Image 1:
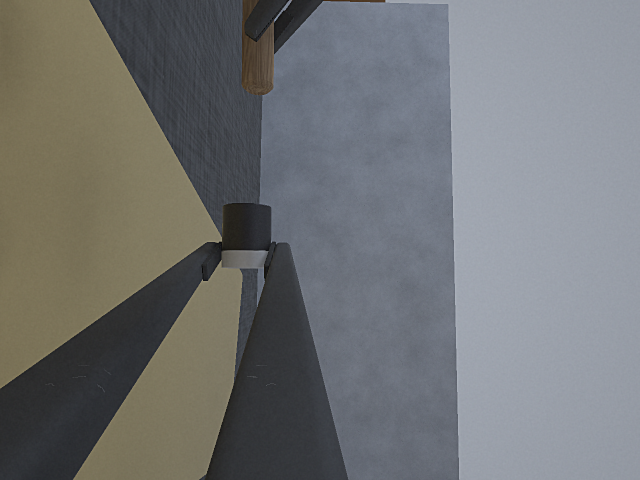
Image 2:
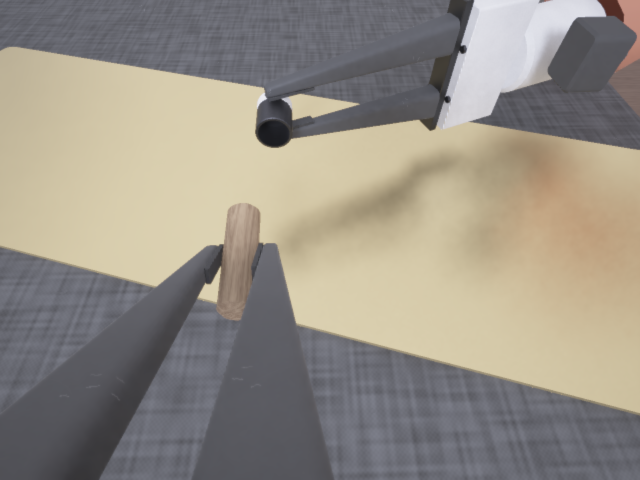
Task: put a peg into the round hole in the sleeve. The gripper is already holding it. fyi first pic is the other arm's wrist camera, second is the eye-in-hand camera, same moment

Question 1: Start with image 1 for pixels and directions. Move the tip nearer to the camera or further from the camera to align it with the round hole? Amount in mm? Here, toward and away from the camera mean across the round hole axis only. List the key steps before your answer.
Image 1: tip at (257, 90), round hole at (247, 206)
Image 2: tip at (244, 210), round hole at (273, 133)
Let g be the gap along the axis, d the offset away from image 1's camera, and s the offset to the right in image 1
s ≈ 3.5 mm
In image 1 it looks 54.1 mm out along the axis: 0.99 g - 0.15 d = 54.1
In image 2 it looks -12.0 mm across the axis (right is positive): -0.96 d - 0.27 s = -12.0
Solving: g = 56.4 mm, d = 11.5 mm
Final answer: 11.5 mm nearer

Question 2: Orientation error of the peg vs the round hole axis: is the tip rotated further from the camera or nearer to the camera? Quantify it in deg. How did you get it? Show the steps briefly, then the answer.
Tip at (257, 90)
20 mm back along its center line: (258, 48)
If it were straight, that would be at (258, 48)
The difference has a component of 0.1 px nearer to the camera
At about 1.21 px/mm, that's 0.1 / 1.21 = 0.1 mm
Its tail end leans asin(0.1 / 20) = 0° that way
Final answer: 0°

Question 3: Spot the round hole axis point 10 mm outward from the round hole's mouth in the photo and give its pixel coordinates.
(247, 183)

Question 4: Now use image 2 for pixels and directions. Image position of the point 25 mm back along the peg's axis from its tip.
(240, 256)

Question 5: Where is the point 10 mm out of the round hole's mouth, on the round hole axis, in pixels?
(273, 145)

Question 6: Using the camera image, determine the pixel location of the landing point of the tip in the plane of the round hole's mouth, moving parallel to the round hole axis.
(251, 131)

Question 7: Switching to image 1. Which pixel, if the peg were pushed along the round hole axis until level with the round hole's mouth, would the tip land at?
(255, 210)
